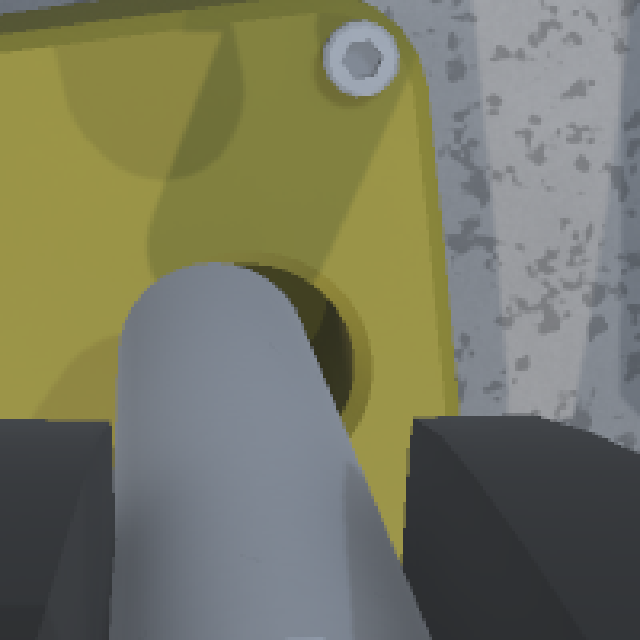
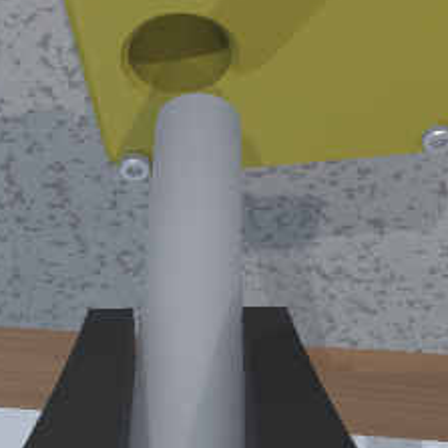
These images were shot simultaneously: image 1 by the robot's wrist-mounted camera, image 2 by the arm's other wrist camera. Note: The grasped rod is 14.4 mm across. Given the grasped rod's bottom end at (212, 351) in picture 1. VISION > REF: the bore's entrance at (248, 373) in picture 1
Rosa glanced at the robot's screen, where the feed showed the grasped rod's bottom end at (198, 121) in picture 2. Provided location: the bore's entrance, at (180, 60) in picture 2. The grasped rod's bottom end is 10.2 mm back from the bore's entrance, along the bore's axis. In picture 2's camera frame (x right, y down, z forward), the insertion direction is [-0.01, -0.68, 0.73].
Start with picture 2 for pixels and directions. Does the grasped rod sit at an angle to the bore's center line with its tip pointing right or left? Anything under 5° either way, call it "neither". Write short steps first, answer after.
Tip at (198, 121)
50 mm back along its center line: (188, 392)
If it were straight, that would be at (204, 392)
The difference has a component of 16.3 px left
At about 7.69 px/mm, that's 16.3 / 7.69 = 2.1 mm
Its tail end leans asin(2.1 / 50) = 2° that way, so its tip points right
Answer: neither
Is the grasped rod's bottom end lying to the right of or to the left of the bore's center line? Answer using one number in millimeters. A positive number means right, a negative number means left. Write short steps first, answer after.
Tip at (198, 121), bore at (180, 60)
Gap along the axis ≈ 10.2 mm
Pushed straight in, it lands at (197, 80)
Its miss has a component of 17.3 px right
Scale that way ≈ 5.66 px/mm
Offset = 17.3 / 5.66 = 3.1 mm
Answer: 3.1
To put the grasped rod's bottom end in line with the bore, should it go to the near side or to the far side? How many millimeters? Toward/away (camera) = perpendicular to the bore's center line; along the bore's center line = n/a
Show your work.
Picture 2: tip at (198, 121), bore at (180, 60)
Picture 1: tip at (212, 351), bore at (248, 373)
Let g be the gap along the axis, d the offset away from picture 2's camera, and s the offset to the right in picture 2
s ≈ 3.1 mm
In picture 2 it looks 10.3 mm out along the axis: 0.65 g + 0.76 d - 0.01 s = 10.3
In picture 1 it looks -1.9 mm out along the axis: 0.29 g - 0.95 d - 0.09 s = -1.9
Solving: g = 10.2 mm, d = 4.8 mm
Answer: 4.8 mm to the near side
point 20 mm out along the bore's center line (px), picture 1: (256, 453)
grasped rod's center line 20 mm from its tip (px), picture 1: (227, 437)
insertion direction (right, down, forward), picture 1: [0.00, -0.16, 0.99]
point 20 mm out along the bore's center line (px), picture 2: (180, 143)
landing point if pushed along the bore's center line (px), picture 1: (211, 317)
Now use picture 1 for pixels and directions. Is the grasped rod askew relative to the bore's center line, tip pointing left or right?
left
